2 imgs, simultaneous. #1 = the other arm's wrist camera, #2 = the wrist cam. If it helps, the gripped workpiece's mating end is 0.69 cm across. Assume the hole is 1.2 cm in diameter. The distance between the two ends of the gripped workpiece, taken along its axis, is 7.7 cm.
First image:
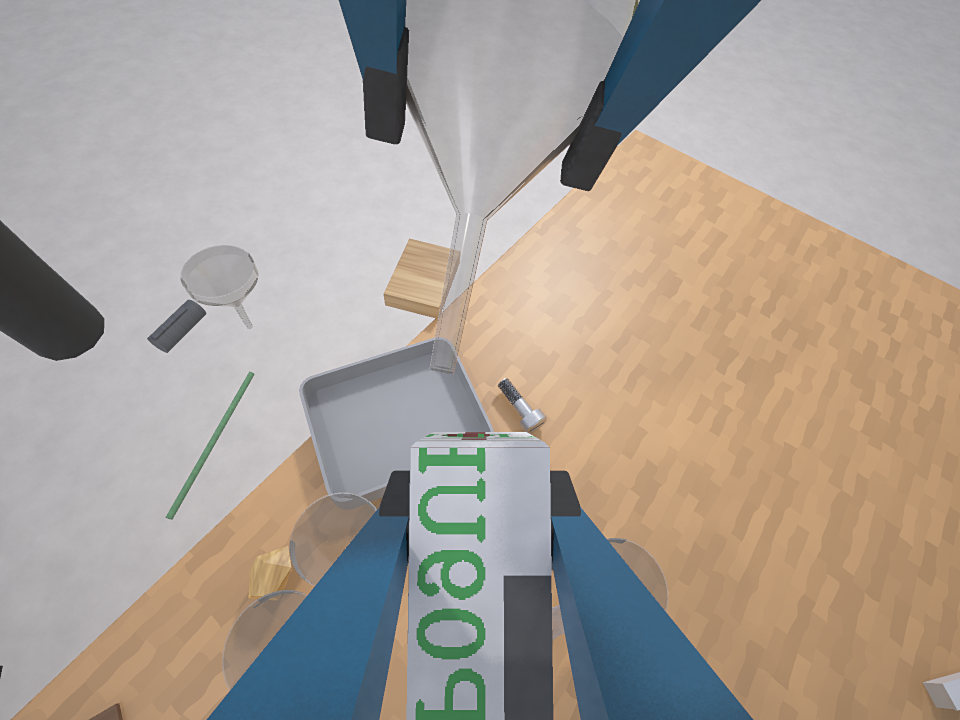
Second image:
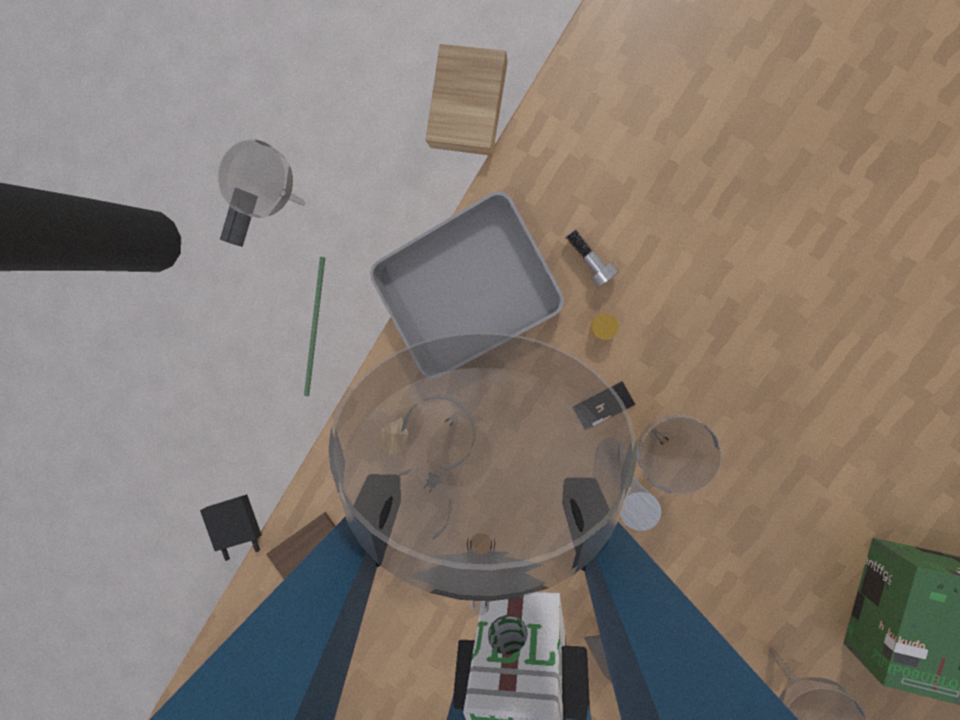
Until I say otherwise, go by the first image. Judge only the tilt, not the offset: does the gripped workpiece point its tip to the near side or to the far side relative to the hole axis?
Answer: Far side

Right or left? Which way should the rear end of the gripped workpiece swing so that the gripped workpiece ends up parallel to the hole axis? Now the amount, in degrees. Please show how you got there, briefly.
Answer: Tip at (441, 370)
50 mm back along its center line: (485, 145)
If it were straight, that would be at (443, 157)
The difference has a component of 41.9 px right
At about 4.45 px/mm, that's 41.9 / 4.45 = 9.4 mm
Its rear end leans asin(9.4 / 50) = 11° that way, so its tip points left
Answer: Left, 11°
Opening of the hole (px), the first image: (468, 435)
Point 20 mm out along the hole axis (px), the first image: (468, 345)
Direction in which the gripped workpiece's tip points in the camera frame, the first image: [-0.20, 0.98, 0.07]
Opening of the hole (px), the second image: (507, 634)
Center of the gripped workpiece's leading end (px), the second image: (480, 605)
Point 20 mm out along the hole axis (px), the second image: (497, 591)
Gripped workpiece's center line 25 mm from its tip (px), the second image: (480, 562)
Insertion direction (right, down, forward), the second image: [0.17, 0.86, 0.48]
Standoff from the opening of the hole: 14.2 mm
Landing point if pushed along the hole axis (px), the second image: (487, 634)
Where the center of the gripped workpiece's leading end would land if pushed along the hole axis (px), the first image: (441, 435)
